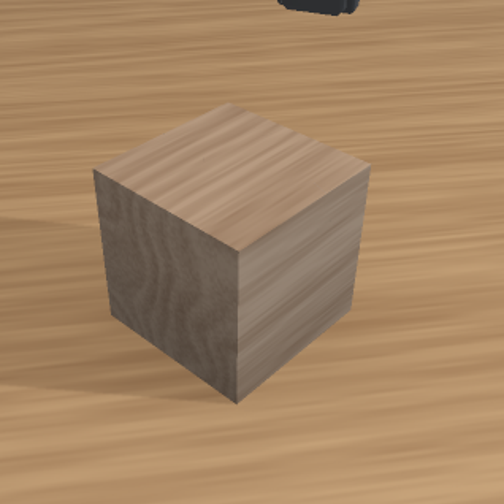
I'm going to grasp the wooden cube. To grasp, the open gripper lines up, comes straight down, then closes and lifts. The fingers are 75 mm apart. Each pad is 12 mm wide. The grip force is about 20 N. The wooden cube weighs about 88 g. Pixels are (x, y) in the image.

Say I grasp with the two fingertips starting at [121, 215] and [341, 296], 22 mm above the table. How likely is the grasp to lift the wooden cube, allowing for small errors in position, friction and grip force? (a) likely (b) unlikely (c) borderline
a
